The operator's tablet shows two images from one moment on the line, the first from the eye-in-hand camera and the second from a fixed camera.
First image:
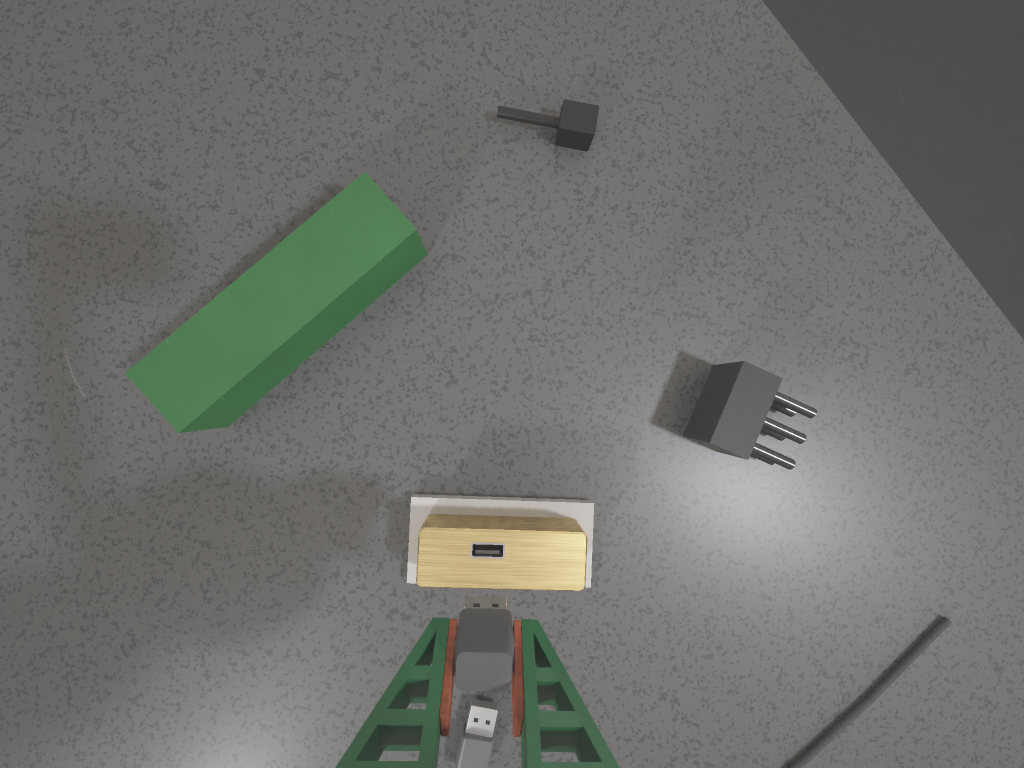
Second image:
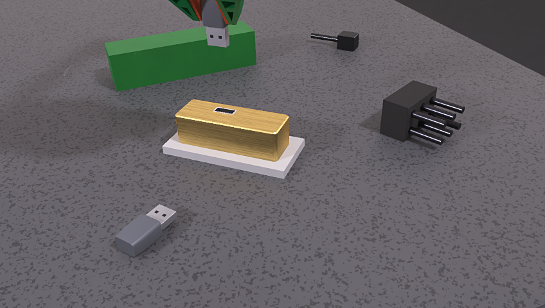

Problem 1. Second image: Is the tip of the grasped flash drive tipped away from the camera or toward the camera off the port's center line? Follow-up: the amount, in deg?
Away, 0.1 deg
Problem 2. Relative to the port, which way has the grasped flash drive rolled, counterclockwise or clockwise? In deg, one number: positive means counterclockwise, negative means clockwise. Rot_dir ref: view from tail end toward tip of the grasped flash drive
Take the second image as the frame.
0.0
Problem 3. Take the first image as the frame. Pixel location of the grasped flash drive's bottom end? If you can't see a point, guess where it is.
[485, 603]
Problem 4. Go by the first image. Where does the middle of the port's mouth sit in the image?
[487, 550]
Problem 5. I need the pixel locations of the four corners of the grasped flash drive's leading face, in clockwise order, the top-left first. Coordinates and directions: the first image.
[466, 595], [506, 596], [505, 611], [465, 610]
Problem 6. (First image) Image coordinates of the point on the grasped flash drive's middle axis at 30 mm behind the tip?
[483, 669]
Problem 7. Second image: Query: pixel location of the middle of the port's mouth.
[224, 110]
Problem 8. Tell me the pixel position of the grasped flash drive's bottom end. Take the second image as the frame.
[218, 45]
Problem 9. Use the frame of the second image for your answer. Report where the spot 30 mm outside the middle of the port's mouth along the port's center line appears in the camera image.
[220, 65]
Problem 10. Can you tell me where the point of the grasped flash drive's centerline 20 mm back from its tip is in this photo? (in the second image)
[215, 10]
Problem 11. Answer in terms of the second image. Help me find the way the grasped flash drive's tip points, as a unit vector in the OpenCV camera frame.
[0.03, 0.83, 0.56]
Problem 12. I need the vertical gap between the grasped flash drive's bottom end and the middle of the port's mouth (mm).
42.7 mm
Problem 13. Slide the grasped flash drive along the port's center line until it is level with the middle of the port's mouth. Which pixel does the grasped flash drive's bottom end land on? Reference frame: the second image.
[224, 110]
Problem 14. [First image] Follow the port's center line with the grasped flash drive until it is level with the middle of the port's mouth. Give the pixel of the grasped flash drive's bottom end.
[487, 550]
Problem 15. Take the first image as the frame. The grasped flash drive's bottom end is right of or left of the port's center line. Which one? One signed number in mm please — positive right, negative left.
-0.1
